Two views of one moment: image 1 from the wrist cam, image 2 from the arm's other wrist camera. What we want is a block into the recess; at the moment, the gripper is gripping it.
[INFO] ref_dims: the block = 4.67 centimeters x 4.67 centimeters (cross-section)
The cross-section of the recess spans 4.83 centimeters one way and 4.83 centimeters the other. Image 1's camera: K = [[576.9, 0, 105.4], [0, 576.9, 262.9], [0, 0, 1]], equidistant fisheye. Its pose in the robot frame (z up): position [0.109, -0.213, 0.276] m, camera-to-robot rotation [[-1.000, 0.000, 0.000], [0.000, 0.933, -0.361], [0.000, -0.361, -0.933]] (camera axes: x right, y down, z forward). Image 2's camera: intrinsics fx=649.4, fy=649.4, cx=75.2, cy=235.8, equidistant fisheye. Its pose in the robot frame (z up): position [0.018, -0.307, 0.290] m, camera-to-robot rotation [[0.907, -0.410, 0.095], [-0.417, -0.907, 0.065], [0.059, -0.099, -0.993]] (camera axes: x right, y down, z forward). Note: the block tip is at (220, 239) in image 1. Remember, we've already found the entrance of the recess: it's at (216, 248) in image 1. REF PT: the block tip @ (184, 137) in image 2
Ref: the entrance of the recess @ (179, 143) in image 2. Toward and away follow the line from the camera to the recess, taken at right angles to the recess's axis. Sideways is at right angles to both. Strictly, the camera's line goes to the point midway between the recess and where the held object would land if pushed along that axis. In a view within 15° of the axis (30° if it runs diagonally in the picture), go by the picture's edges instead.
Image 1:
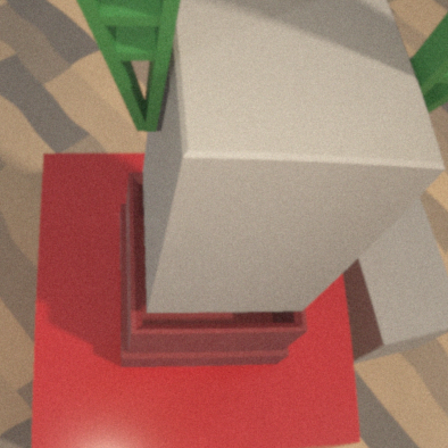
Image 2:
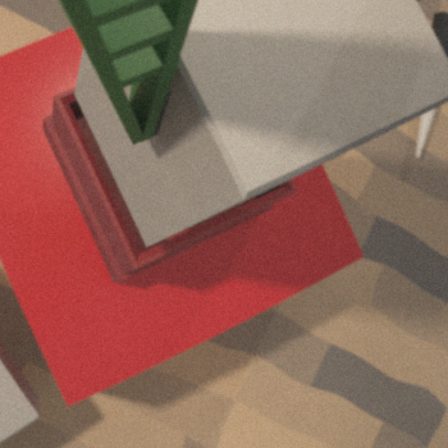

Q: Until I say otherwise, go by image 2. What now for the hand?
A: It's lined up and straight, so push it straight in.
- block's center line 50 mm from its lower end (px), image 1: (259, 152)
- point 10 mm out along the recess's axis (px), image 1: (222, 235)
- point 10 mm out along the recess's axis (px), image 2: (186, 134)
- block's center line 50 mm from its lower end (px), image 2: (237, 78)
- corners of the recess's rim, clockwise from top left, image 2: (68, 101), (212, 43), (283, 186), (140, 253)
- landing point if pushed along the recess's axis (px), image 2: (178, 143)
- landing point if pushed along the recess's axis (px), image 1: (216, 248)
